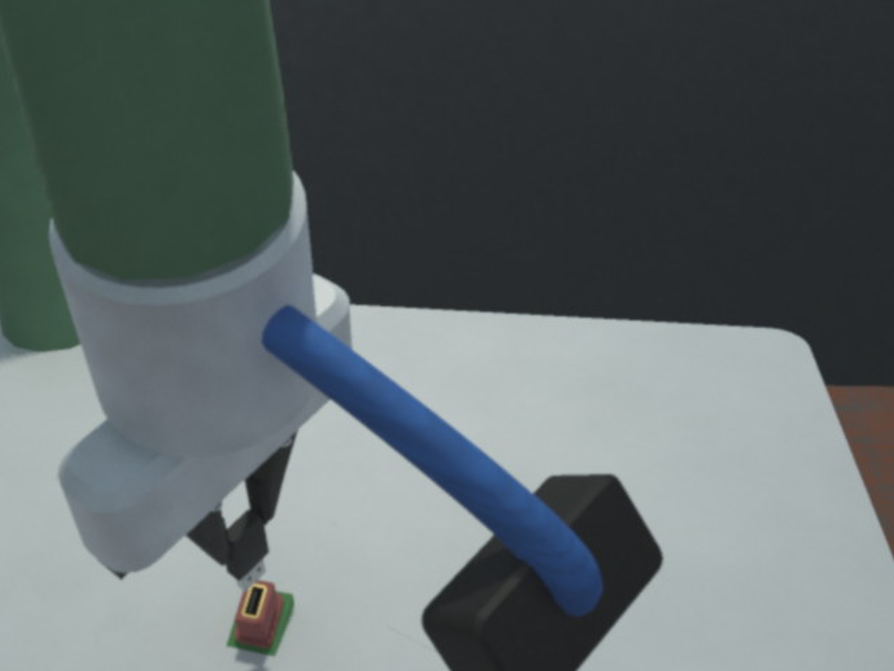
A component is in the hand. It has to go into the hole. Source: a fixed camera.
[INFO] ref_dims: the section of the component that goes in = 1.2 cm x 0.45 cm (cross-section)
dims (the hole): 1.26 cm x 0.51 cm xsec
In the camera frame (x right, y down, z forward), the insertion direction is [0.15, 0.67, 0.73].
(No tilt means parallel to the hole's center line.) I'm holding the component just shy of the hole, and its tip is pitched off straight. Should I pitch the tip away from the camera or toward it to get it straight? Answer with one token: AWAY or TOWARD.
AWAY
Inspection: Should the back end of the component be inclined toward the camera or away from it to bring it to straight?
The back end should be inclined 2° toward the camera.
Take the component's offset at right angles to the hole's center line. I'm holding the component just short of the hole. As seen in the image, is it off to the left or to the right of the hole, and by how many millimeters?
To the right, 1.3 mm
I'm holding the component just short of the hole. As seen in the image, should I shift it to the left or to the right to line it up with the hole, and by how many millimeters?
To the left, 1.3 mm
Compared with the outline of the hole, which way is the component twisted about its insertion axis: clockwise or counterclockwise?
It's twisted clockwise.
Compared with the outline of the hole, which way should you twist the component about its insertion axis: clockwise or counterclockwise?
Twist it counterclockwise.
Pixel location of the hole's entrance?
(254, 600)
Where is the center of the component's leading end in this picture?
(251, 578)
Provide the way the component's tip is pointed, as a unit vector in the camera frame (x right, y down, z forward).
[0.12, 0.70, 0.70]
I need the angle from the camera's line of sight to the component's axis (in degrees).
32
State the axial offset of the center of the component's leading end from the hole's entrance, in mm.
18.6
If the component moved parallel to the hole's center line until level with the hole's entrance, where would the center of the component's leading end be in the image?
(258, 601)
